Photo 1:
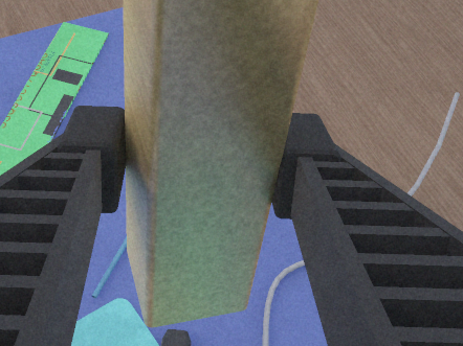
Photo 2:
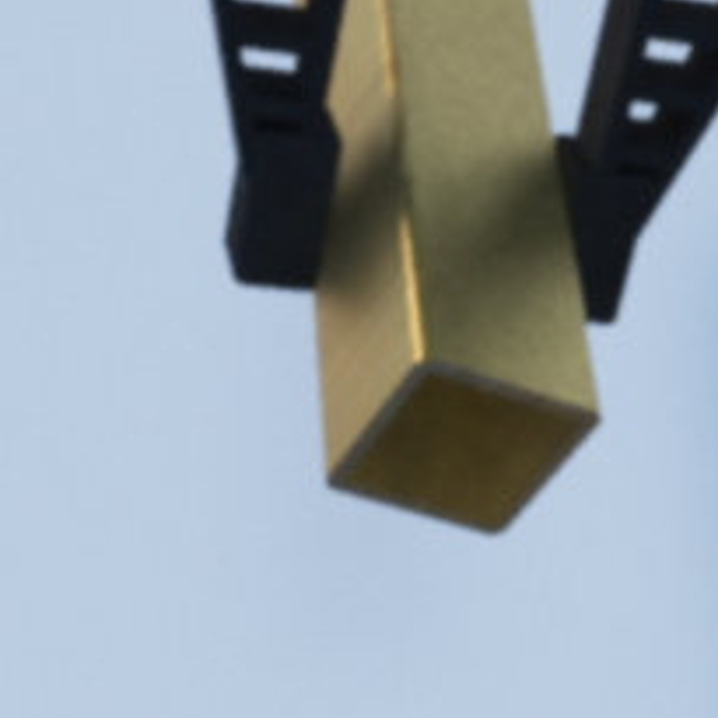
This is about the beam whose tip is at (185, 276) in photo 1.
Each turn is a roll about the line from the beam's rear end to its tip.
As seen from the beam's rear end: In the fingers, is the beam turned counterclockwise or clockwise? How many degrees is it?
Counterclockwise, 15 degrees
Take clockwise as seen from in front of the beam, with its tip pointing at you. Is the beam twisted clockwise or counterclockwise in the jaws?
Clockwise
